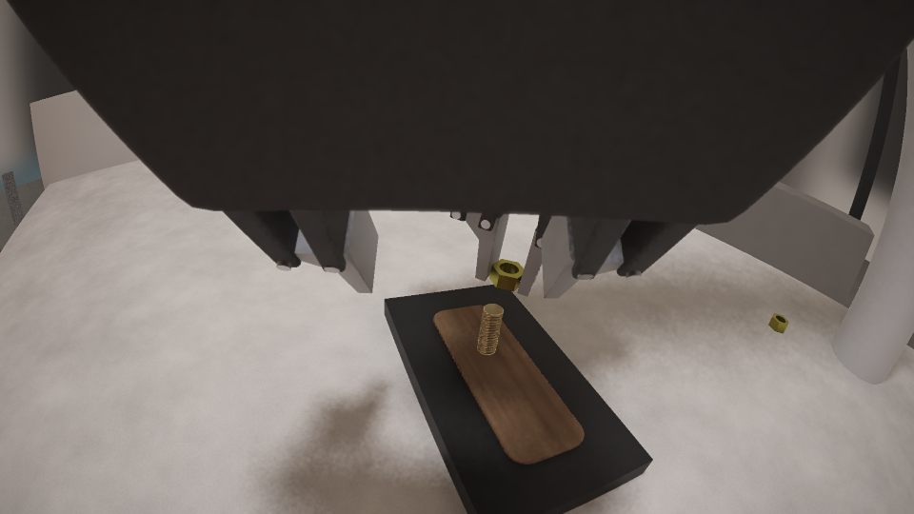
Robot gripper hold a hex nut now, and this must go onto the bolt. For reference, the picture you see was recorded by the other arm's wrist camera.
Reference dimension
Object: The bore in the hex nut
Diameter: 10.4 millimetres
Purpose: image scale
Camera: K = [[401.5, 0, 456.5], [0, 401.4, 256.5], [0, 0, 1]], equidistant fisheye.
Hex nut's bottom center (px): (505, 281)
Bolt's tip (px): (493, 309)
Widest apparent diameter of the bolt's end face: 20 px
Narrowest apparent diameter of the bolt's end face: 11 px
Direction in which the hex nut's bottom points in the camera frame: [-0.15, 0.85, 0.51]
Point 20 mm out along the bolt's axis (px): (499, 272)

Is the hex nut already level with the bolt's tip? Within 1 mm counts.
Yes
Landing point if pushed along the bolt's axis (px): (505, 282)

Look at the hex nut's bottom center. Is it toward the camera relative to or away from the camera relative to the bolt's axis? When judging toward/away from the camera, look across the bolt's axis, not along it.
Away

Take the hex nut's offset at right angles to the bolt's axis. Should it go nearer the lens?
Yes

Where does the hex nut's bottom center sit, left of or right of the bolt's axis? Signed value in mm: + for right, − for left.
3.6

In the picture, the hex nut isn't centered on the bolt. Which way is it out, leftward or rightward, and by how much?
Rightward, 3.6 mm

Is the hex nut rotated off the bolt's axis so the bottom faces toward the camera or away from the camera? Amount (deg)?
Away, 2°
